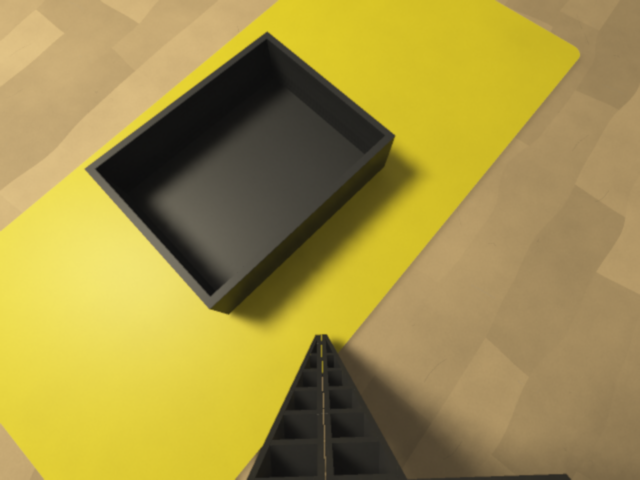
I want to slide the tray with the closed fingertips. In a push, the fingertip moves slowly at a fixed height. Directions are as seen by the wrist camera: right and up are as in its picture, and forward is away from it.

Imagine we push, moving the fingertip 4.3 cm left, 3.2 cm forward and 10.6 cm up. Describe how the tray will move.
It slides along with almost no turn.
